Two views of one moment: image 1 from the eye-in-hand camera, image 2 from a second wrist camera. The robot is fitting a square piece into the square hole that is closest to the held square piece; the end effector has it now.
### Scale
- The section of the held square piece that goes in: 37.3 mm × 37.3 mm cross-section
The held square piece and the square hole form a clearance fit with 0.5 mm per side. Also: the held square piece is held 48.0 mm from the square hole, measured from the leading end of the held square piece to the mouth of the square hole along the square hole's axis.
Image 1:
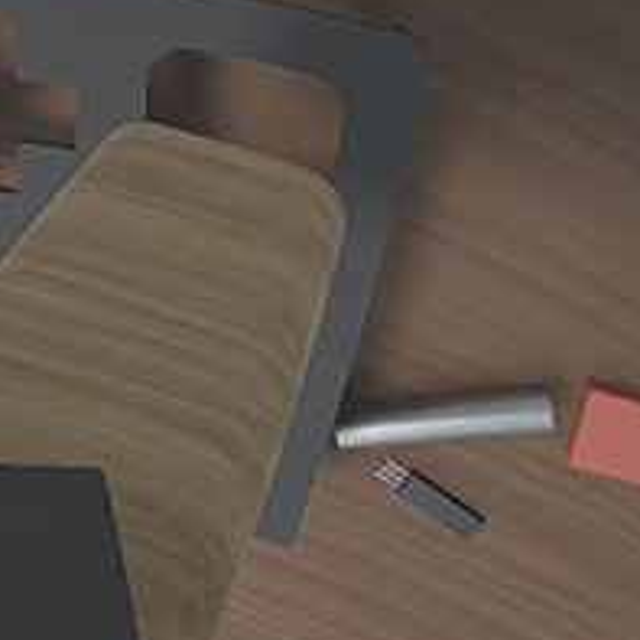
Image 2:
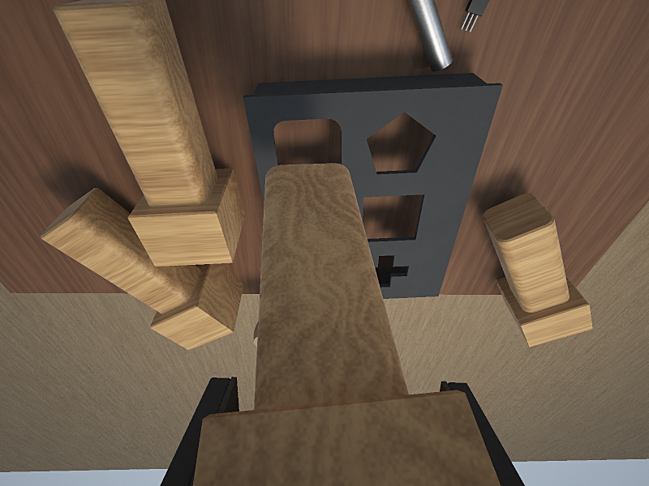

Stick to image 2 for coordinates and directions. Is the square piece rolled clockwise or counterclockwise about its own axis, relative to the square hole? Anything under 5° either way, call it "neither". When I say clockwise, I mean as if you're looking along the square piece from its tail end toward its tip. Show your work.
Across its tip, its midline runs from (270, 198) to (345, 195)
Matched to the square hole, that would run from (270, 200) to (345, 193)
So it's rolled about 3° clockwise
=> neither

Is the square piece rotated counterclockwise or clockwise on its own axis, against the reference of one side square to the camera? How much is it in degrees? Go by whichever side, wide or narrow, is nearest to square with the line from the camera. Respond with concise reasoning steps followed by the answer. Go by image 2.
Across its tip, its midline runs from (270, 198) to (345, 195)
Square to the camera, that would run from (270, 200) to (345, 193)
So it's rolled about 4° clockwise
=> clockwise, 4°

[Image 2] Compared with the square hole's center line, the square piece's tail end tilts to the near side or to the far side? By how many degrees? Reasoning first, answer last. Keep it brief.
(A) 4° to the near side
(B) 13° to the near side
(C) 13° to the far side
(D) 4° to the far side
If it were straight, the square piece would be seen about 34° from end-on
It's seen about 38° from end-on
Its tail end leans 38 - 34 = 4° to the far side, so its tip points to the near side
=> D

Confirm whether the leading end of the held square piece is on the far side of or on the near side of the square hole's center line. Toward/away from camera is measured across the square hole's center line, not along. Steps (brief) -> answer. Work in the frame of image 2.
Image 2: tip at (308, 197), square hole at (308, 152)
Image 1: tip at (211, 246), square hole at (238, 149)
Let g be the gap along the axis, d the offset away from image 2's camera, and s the offset to the right in image 2
s ≈ 0.3 mm
In image 2 it looks 20.3 mm out along the axis: 0.45 g + 0.89 d = 20.3
In image 1 it looks 1.4 mm across the axis (right is positive): -0.99 d + 0.1 s = 1.4
Solving: g = 47.8 mm, d = -1.4 mm
=> near side

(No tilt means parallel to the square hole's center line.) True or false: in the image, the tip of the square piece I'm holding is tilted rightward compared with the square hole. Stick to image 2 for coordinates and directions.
False
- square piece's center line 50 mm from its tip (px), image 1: (110, 441)
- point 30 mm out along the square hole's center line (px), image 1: (219, 201)
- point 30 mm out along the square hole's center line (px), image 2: (308, 179)
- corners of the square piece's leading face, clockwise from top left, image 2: (266, 166), (347, 163), (342, 222), (273, 226)
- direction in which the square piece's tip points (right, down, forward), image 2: [-0.10, -0.71, 0.70]
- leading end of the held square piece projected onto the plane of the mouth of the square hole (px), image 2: (309, 150)
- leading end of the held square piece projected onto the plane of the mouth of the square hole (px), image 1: (245, 152)

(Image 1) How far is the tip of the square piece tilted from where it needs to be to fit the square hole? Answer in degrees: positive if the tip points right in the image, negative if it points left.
+3°

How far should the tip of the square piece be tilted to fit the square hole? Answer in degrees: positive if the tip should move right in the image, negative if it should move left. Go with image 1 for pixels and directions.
-3°
